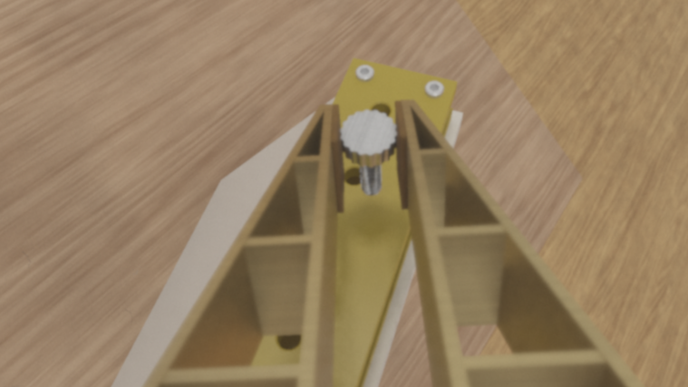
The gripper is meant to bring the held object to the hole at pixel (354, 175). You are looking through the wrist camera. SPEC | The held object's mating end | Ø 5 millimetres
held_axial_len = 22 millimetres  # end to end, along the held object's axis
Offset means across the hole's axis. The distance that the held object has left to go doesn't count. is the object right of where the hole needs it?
yes
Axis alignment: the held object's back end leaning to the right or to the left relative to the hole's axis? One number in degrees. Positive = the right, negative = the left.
-1
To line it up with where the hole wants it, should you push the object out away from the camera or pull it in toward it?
Push out
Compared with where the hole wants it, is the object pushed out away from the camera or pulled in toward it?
Pulled in
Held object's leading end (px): [371, 187]
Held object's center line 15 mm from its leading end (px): [369, 151]
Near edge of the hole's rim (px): [354, 184]
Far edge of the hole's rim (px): [353, 166]
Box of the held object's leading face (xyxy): [361, 179, 381, 195]
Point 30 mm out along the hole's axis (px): [348, 102]
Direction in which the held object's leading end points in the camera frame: [0.05, 0.51, 0.86]
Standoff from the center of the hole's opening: 9.0 mm
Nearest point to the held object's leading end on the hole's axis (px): [352, 156]
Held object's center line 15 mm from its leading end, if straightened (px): [370, 152]
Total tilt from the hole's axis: 1°
